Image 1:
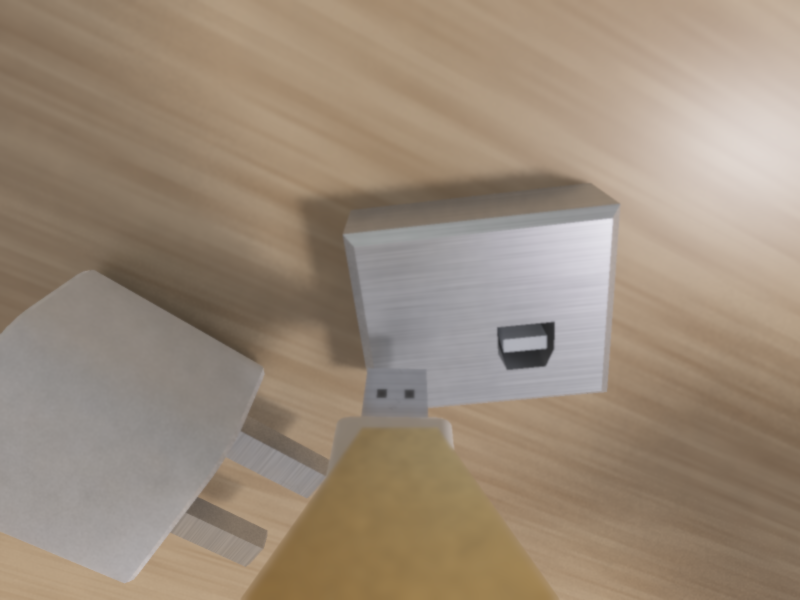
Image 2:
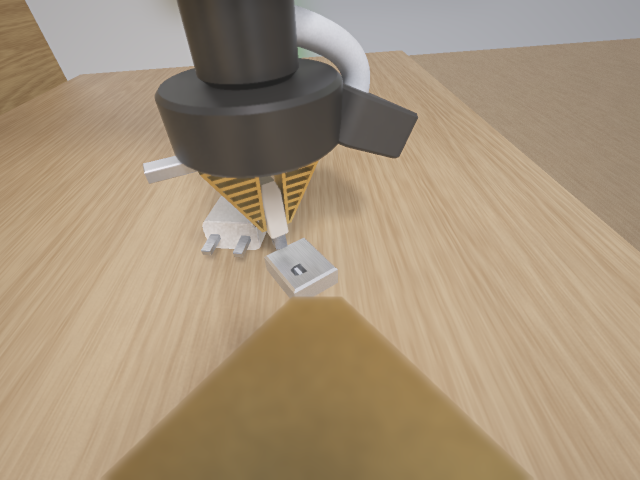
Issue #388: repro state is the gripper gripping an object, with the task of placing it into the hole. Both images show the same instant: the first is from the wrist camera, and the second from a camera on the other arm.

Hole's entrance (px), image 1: (526, 346)
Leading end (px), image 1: (397, 388)
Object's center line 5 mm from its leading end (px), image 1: (396, 412)
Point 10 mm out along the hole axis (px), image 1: (542, 386)
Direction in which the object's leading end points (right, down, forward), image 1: [0.02, -0.47, 0.88]
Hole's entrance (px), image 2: (298, 270)
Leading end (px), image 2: (279, 245)
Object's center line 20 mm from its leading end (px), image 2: (274, 219)
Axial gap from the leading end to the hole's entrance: 6.7 mm
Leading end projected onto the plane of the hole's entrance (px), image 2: (281, 252)
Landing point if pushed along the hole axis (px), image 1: (397, 362)
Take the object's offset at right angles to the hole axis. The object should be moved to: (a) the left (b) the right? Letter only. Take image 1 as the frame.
b
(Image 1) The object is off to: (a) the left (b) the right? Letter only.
a
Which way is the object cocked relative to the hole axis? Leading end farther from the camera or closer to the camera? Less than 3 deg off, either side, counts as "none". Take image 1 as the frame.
none
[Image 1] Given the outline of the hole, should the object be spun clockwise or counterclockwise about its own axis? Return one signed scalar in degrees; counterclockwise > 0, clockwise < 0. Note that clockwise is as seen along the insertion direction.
+6.7
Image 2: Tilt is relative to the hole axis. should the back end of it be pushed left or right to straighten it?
right
